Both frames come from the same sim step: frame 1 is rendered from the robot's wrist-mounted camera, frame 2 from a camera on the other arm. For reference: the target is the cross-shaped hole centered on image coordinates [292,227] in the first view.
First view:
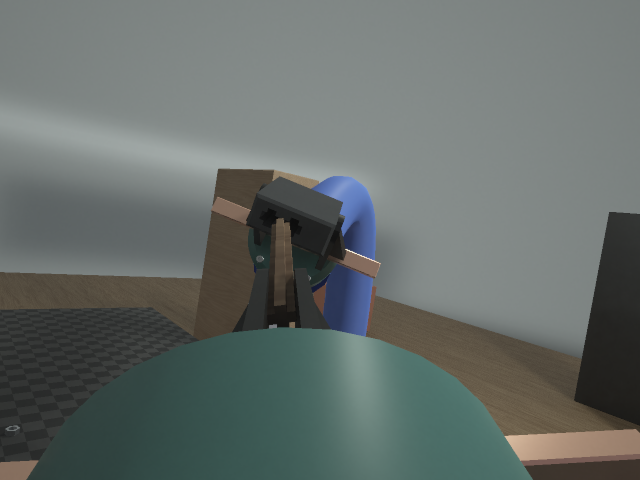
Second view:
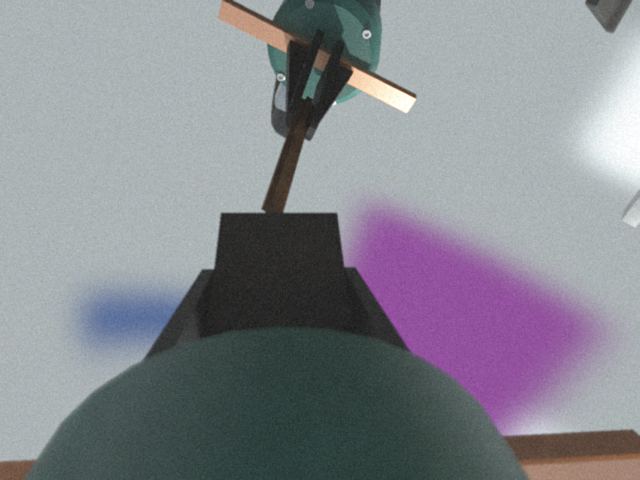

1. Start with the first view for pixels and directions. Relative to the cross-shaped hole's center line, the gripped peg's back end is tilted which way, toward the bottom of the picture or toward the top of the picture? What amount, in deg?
down, 2.2 degrees
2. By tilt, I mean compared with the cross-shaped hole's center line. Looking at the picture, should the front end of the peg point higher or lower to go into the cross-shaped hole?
lower
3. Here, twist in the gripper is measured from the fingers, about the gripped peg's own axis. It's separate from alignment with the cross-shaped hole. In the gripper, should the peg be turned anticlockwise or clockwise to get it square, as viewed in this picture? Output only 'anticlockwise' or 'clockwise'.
clockwise
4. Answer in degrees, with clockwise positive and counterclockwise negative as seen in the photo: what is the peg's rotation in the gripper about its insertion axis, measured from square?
-7.2°
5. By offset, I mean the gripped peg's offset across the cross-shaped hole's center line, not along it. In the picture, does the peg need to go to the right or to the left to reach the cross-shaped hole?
It needs to go to the right.
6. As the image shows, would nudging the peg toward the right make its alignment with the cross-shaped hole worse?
No
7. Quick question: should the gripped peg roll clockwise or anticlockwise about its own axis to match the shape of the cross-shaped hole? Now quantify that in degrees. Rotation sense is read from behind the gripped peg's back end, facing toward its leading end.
clockwise, 27.2 degrees
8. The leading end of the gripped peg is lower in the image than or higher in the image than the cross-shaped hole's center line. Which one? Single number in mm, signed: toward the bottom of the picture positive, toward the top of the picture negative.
-2
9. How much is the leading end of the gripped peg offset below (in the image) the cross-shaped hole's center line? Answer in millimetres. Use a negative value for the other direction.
-2
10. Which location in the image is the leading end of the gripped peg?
[281, 226]
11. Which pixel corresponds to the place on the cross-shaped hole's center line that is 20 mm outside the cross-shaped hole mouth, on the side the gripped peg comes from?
[283, 240]
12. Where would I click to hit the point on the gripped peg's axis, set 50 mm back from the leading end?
[281, 272]
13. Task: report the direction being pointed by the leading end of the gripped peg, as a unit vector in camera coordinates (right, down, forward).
[-0.09, -0.33, 0.94]
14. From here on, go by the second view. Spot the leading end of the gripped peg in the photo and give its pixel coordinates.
[271, 211]
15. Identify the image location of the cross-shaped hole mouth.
[283, 225]
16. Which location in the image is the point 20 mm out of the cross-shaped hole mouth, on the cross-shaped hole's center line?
[282, 187]
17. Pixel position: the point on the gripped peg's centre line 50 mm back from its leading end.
[295, 136]
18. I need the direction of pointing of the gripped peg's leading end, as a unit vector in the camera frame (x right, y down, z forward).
[-0.13, 0.71, -0.69]
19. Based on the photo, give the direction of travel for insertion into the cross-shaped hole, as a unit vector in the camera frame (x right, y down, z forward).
[0.07, 0.75, -0.65]
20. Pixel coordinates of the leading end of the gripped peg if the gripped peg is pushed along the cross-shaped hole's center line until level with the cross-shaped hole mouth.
[271, 227]
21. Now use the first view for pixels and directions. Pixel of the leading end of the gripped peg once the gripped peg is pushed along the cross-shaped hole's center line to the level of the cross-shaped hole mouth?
[284, 222]
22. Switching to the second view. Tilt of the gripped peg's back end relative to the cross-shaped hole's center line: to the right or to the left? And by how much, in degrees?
right, 11.6 degrees
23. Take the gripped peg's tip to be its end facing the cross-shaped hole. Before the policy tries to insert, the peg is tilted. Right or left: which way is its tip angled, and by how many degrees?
Left, 11.6 degrees
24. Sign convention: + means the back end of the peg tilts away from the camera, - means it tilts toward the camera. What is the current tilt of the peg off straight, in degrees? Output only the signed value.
+2.1
